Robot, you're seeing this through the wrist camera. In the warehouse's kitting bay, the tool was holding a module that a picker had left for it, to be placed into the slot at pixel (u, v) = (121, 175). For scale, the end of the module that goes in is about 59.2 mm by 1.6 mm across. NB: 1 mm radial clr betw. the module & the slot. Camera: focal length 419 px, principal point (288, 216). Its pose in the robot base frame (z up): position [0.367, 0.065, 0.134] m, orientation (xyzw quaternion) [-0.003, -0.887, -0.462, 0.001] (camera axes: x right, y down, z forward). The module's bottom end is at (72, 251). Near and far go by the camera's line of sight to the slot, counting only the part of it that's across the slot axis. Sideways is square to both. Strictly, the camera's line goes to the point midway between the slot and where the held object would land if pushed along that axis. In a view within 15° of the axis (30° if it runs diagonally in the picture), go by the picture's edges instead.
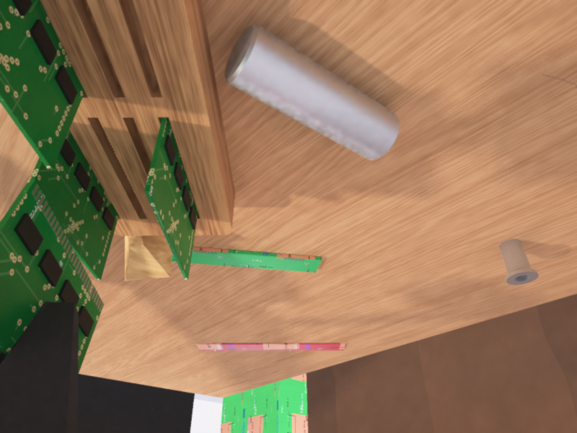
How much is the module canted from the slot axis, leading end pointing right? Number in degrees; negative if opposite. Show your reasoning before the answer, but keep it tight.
Leading end at (72, 251)
10 mm back along its center line: (60, 276)
If it were straight, that would be at (63, 279)
The difference has a component of 3.4 px left
At about 3.68 px/mm, that's 3.4 / 3.68 = 0.9 mm
Its back end leans asin(0.9 / 10) = 5° that way, so its leading end points right
Answer: 5
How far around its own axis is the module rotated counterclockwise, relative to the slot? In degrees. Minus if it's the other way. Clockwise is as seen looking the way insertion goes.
0
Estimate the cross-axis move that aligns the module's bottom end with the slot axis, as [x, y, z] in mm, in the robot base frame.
[-1.1, 14.4, 0.0]
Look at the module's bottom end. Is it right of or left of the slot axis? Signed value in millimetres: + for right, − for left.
-8.0
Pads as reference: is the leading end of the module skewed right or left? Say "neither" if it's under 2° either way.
neither
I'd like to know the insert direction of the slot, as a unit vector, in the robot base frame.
[0.00, 0.00, -1.00]
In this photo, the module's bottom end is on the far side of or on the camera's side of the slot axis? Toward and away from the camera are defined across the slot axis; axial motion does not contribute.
Camera's side
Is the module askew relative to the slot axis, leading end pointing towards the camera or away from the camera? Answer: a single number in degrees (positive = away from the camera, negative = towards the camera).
9
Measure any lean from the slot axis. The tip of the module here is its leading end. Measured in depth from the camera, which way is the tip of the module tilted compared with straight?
Away from the camera
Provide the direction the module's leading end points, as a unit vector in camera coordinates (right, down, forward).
[0.00, -0.70, 0.71]
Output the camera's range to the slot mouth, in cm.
18.3 cm
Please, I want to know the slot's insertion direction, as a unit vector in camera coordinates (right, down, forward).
[-0.01, -0.82, 0.57]
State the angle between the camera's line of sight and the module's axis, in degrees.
55°
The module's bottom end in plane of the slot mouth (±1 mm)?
No
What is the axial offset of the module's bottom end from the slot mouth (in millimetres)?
43.5 mm
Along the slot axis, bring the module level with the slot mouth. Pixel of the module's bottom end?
(106, 150)
